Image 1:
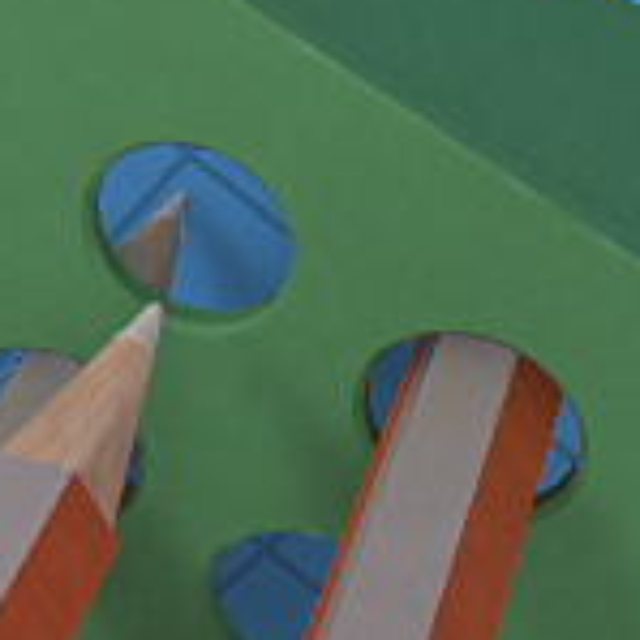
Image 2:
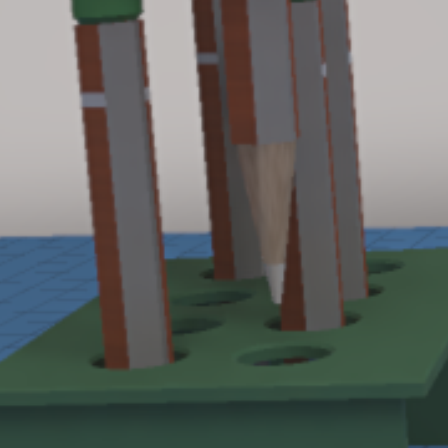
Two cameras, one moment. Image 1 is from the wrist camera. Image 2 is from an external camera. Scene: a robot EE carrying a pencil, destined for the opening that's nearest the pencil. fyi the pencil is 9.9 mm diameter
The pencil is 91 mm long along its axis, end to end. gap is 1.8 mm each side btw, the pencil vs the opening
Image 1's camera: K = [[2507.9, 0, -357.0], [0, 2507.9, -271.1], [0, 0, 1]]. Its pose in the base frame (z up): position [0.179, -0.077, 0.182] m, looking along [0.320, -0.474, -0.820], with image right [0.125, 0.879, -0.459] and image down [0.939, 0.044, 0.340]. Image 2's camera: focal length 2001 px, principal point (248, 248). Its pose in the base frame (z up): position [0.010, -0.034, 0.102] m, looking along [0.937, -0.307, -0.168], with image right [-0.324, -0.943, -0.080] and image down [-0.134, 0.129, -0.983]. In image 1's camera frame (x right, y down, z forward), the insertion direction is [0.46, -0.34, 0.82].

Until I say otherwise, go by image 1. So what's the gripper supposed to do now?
It's lined up and straight, so push it straight in.
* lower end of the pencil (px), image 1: (156, 310)
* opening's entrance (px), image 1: (187, 239)
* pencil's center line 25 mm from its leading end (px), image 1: (22, 546)
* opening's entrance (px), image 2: (283, 353)
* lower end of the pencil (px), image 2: (277, 303)
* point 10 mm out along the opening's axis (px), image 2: (277, 282)
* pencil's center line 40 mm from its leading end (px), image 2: (256, 15)
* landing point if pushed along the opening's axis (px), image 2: (281, 351)
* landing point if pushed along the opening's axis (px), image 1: (186, 255)
